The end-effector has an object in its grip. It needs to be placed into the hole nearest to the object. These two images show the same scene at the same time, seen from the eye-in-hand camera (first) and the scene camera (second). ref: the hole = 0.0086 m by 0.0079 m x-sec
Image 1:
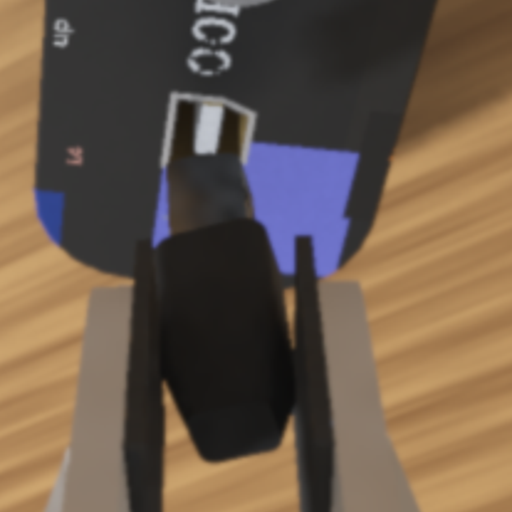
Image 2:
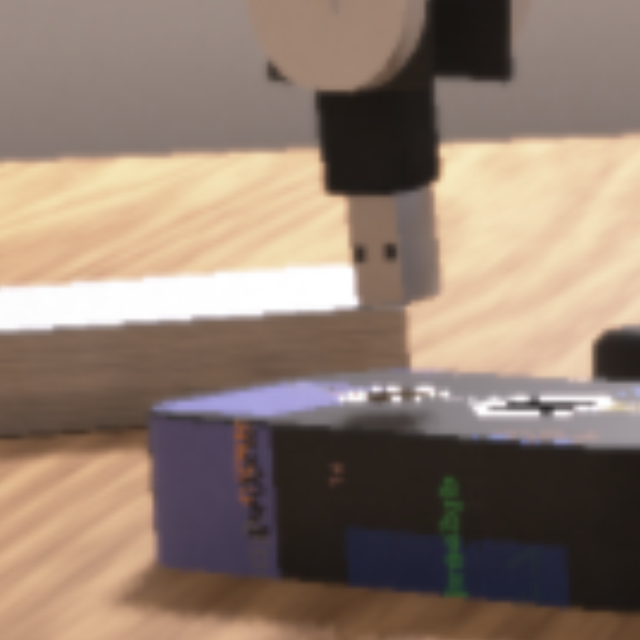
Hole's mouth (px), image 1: (208, 134)
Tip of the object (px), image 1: (211, 182)
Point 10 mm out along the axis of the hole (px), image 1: (209, 193)
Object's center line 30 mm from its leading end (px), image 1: (232, 405)
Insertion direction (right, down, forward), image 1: [0.00, -0.66, 0.75]
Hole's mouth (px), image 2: (389, 395)
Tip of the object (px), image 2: (394, 301)
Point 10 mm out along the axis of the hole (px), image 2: (384, 301)
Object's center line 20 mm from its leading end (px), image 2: (376, 112)
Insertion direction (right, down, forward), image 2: [0.05, 0.99, 0.09]
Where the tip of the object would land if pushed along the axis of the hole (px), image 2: (399, 396)
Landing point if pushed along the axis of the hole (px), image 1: (210, 123)

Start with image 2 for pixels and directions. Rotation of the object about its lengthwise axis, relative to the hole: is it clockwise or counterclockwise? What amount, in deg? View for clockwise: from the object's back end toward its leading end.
Counterclockwise, 23°

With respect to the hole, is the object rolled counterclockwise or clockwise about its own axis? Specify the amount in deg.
Counterclockwise, 23°

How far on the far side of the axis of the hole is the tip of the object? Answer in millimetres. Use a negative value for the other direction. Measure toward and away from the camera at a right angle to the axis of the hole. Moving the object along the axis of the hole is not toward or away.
-1.1

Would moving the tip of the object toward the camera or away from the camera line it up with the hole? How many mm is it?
Away, 1.1 mm

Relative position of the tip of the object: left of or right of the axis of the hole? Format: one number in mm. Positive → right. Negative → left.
1.0

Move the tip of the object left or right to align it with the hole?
Left

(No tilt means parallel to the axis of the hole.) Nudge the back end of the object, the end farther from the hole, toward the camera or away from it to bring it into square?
Away from it

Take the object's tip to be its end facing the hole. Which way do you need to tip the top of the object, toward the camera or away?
away

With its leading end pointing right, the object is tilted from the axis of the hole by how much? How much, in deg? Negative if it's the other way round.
2

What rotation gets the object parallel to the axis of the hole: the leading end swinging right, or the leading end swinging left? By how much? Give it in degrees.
Left, 2°
